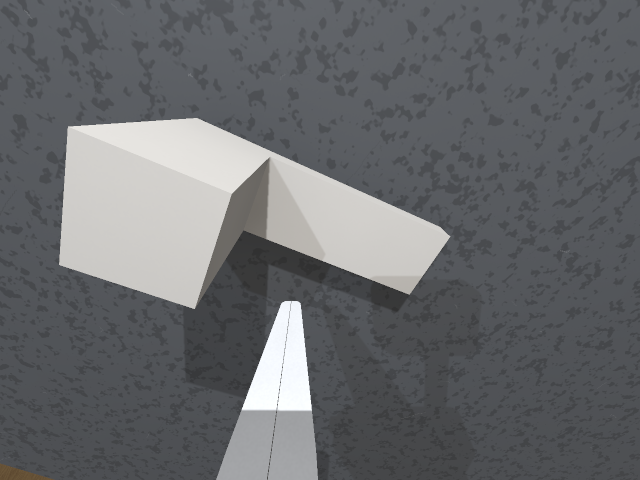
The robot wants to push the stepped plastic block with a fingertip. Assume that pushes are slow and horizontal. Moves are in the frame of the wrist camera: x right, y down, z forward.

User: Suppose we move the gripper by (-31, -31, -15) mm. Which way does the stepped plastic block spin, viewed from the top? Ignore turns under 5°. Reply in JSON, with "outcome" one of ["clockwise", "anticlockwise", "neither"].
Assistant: {"outcome": "clockwise"}

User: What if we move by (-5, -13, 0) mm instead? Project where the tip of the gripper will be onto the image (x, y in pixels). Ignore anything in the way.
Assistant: (279, 272)

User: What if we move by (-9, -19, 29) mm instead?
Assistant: (280, 255)
